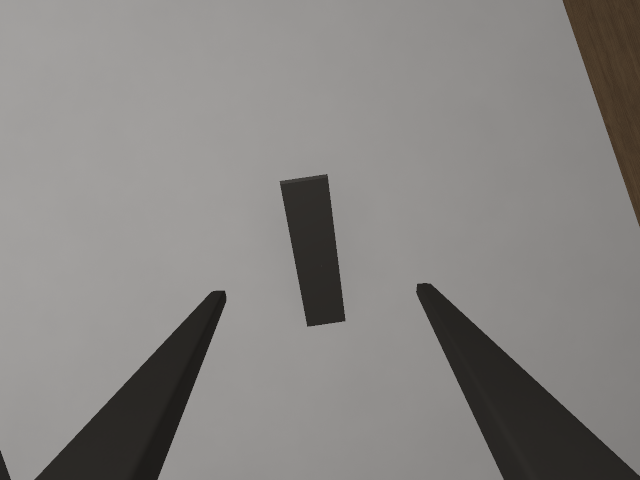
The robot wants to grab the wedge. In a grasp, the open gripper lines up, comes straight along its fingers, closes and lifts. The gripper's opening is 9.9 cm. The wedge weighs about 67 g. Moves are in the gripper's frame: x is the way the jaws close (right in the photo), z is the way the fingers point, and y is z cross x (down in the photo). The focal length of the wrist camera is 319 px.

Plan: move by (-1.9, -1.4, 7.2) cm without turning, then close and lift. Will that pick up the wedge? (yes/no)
yes

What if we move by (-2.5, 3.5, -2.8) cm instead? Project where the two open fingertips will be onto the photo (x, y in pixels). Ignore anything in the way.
(170, 390) and (374, 382)

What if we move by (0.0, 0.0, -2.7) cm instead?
(210, 331) and (434, 323)

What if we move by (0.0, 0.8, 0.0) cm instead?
(228, 307) and (415, 301)

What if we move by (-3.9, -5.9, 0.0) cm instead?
(116, 187) and (341, 179)

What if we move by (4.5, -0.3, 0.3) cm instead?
(312, 283) and (500, 276)

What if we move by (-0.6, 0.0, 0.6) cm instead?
(217, 288) and (401, 282)

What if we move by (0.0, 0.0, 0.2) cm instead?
(226, 292) and (415, 285)
